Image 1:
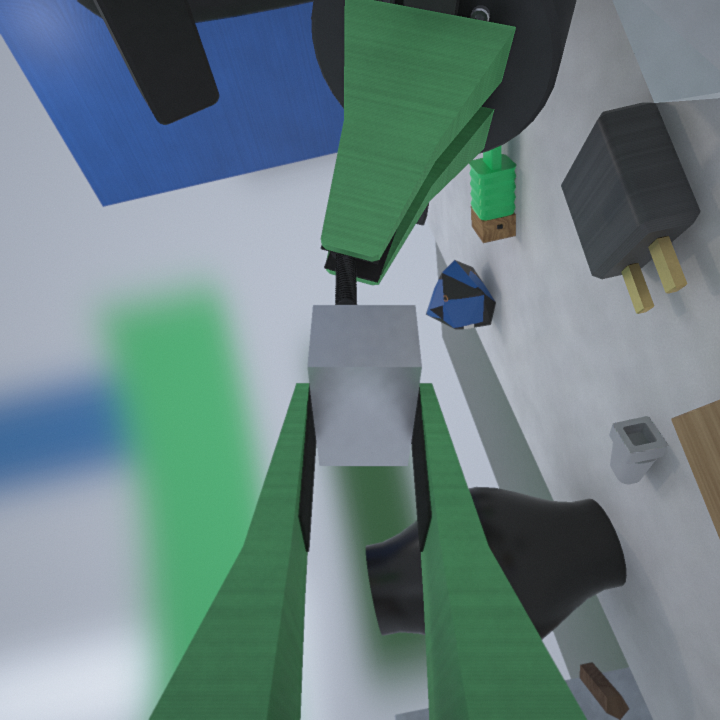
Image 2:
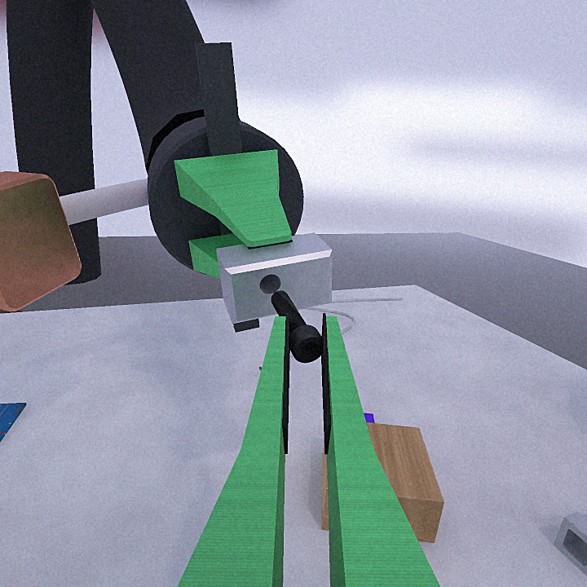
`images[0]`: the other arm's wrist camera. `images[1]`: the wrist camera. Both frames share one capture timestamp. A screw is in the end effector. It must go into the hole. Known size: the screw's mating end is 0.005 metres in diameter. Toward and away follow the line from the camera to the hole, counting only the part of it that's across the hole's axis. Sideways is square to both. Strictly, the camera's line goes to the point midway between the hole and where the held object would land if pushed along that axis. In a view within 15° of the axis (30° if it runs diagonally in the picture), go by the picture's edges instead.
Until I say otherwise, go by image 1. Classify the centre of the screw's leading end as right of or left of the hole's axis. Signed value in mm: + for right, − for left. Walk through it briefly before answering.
Tip at (346, 308), hole at (351, 345)
Gap along the axis ≈ 10.8 mm
Pushed straight in, it lands at (345, 344)
Its miss has a component of 6.4 px left
Scale that way ≈ 4.85 px/mm
Offset = 6.4 / 4.85 = 1.3 mm
=> -1.3
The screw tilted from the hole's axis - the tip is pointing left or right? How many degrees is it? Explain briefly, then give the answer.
Tip at (346, 308)
10 mm back along its center line: (346, 278)
If it were straight, that would be at (346, 278)
The difference has a component of 1.0 px left
At about 4.3 px/mm, that's 1.0 / 4.3 = 0.2 mm
Its back end leans asin(0.2 / 10) = 1° that way, so its tip points right
=> 1° right
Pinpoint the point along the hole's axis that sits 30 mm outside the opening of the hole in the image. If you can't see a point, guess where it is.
(353, 255)
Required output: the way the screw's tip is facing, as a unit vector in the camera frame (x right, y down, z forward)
[0.02, 0.76, -0.65]
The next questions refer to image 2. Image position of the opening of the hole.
(270, 284)
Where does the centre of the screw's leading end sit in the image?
(279, 298)
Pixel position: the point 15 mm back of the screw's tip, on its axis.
(295, 326)
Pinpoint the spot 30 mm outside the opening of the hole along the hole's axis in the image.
(304, 341)
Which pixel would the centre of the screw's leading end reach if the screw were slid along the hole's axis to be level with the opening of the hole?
(268, 280)
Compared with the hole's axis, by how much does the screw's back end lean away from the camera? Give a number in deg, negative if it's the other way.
-1
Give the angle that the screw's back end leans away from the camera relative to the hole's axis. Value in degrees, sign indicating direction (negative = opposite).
-1
